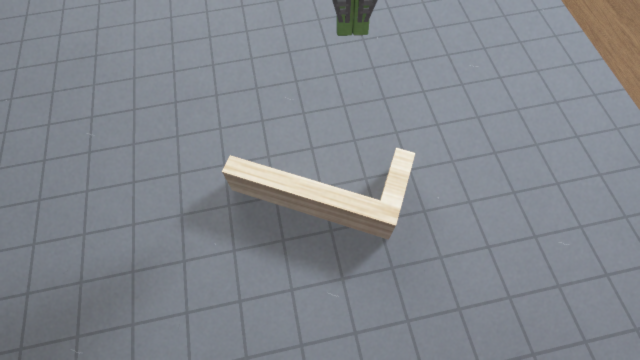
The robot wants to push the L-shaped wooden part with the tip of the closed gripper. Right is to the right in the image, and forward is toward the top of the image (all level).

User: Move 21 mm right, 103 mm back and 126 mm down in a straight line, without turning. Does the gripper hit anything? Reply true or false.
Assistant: true
